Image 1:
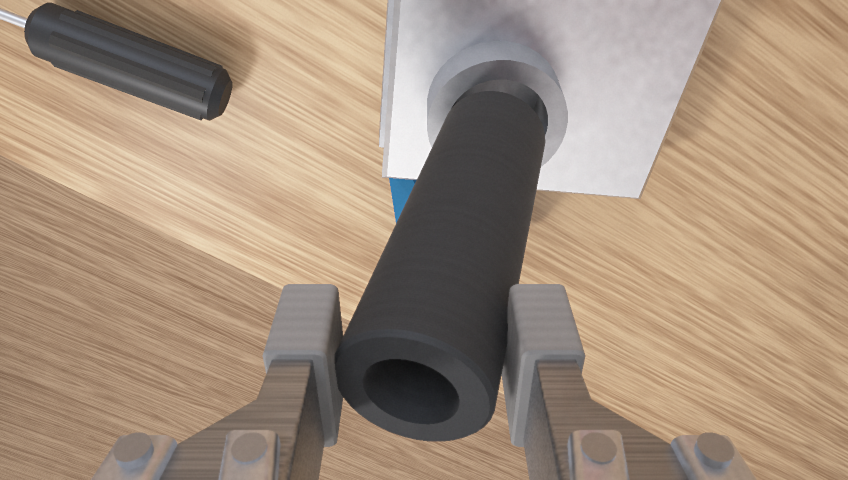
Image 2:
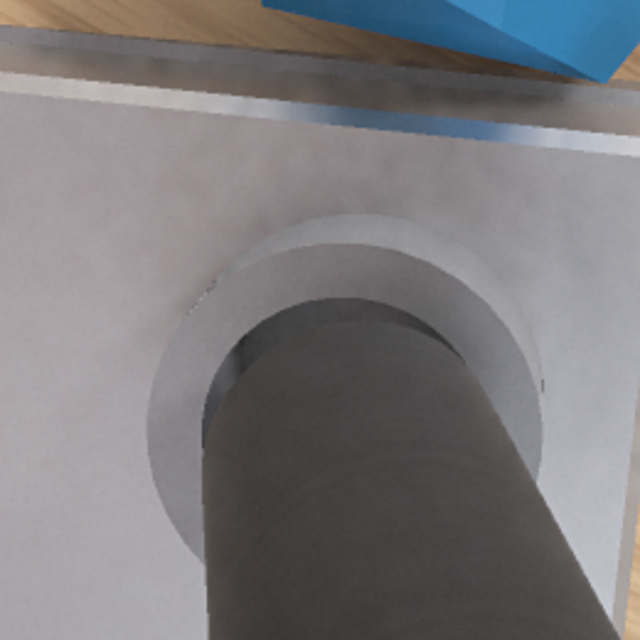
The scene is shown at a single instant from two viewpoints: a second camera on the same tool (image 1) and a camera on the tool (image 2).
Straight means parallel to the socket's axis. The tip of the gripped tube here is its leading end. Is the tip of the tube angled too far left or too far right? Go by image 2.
Too far left
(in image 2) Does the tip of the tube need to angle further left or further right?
Further right
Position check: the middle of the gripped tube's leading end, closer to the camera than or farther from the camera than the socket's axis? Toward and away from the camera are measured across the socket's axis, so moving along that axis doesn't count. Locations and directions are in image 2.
closer
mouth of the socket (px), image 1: (497, 126)
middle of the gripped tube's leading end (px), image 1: (492, 139)
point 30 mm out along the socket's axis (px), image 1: (507, 187)
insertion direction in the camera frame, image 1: [0.00, -0.65, 0.76]
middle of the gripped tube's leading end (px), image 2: (353, 463)
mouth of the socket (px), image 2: (344, 436)
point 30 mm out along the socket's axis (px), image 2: (295, 572)
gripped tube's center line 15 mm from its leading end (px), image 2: (373, 533)
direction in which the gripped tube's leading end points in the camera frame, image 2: [-0.24, -0.15, 0.96]
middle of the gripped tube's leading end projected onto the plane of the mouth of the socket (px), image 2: (362, 436)
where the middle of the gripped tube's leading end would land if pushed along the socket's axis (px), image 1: (490, 126)
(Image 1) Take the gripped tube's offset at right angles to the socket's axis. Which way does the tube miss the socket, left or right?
left
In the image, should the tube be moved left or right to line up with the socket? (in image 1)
Right
